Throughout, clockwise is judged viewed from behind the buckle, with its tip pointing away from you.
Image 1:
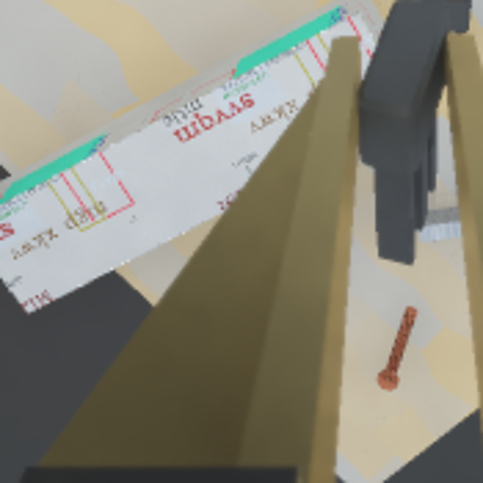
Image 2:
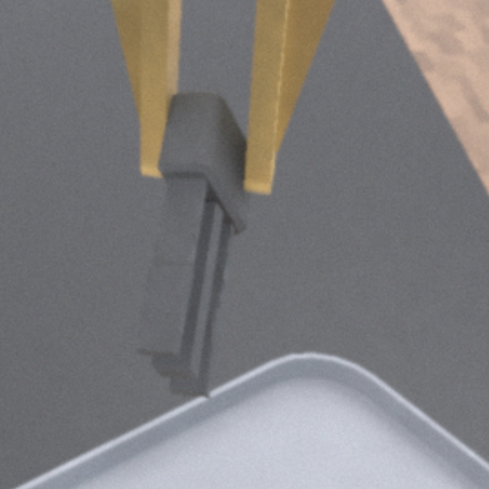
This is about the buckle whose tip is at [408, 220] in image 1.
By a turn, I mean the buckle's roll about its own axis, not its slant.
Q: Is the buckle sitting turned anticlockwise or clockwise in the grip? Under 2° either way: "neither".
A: Clockwise
